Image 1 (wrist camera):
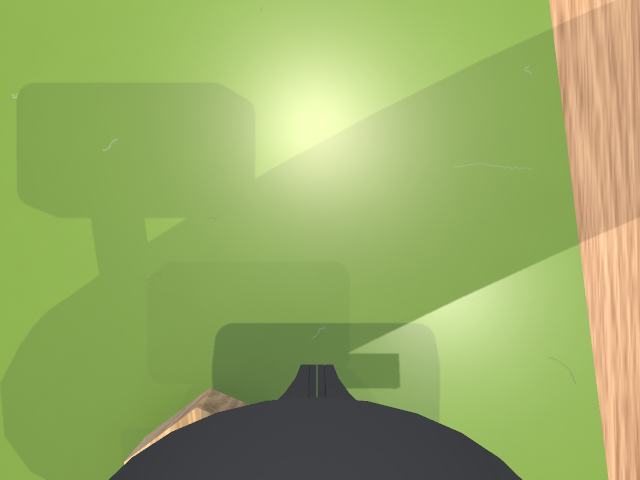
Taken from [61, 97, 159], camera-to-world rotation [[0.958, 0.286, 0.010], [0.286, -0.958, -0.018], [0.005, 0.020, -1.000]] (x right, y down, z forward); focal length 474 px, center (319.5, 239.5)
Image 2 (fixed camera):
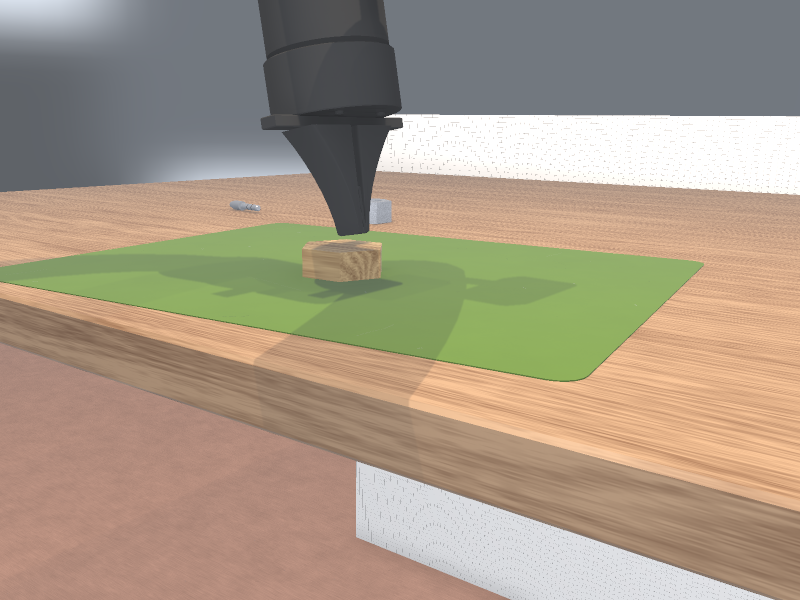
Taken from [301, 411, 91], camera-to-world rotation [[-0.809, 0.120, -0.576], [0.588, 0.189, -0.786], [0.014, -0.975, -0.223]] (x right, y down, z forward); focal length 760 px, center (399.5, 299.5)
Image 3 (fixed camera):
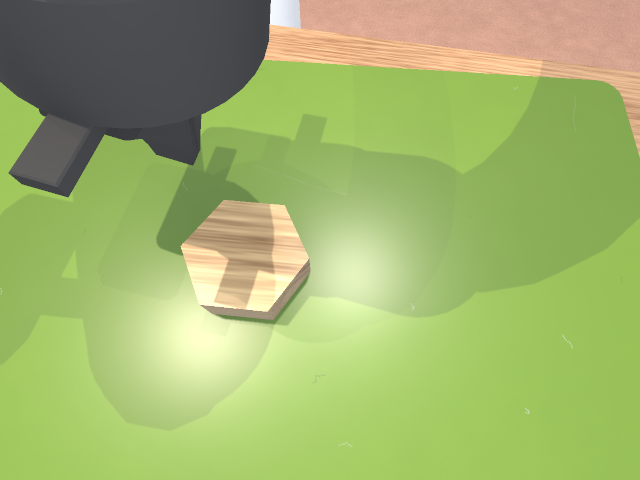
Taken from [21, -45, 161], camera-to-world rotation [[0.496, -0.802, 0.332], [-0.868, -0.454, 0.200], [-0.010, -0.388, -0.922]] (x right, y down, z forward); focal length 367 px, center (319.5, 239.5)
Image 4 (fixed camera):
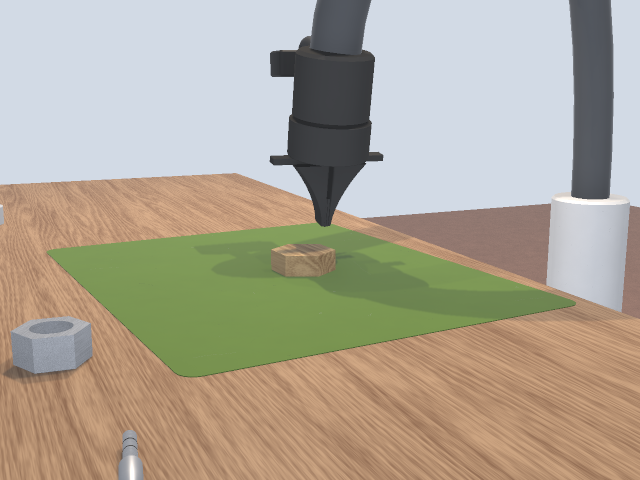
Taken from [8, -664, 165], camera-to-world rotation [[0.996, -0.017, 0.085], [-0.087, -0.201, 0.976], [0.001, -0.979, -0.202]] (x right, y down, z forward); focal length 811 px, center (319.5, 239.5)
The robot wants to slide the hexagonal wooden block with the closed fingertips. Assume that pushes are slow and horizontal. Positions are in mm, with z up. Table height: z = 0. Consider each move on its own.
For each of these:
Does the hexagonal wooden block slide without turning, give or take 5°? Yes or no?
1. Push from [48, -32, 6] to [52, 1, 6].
Yes
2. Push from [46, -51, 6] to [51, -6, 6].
Yes
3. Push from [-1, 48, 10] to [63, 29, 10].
No
